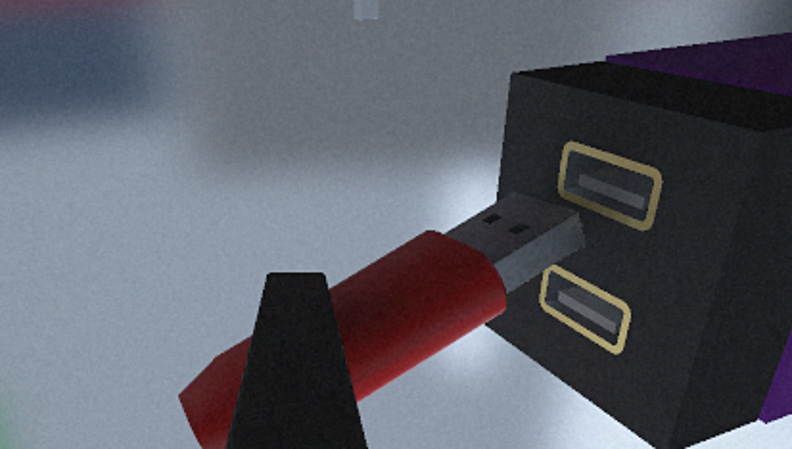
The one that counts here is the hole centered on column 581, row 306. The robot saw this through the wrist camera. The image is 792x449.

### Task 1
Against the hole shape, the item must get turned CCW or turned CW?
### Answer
CW
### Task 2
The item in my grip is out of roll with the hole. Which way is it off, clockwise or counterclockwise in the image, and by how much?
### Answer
Counterclockwise, by 8°.
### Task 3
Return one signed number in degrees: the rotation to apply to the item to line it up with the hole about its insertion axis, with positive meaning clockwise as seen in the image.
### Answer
8
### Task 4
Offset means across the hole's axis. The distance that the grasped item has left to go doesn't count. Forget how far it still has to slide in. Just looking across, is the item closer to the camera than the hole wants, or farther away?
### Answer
closer
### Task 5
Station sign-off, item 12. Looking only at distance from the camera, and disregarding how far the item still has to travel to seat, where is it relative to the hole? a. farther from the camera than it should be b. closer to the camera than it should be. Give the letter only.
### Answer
b
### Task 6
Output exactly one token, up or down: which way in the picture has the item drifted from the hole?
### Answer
up
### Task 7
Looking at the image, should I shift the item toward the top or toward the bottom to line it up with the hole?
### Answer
Shift it toward the bottom of the image.
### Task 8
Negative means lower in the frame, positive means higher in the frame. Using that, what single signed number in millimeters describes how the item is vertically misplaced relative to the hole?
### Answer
+11.5 mm
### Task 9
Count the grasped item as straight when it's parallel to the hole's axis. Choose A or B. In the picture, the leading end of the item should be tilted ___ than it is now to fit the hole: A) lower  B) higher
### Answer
A
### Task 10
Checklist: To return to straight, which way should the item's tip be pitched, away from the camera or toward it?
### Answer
The tip should be pitched 12° away from the camera.
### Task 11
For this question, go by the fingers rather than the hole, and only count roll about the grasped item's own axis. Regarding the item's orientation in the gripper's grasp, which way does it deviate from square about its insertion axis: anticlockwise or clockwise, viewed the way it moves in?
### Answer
Anticlockwise
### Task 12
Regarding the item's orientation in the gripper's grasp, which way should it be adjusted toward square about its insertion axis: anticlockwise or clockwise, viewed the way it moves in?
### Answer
Clockwise
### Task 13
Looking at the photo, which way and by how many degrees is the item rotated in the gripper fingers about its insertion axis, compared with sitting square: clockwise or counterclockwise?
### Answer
counterclockwise, 7°
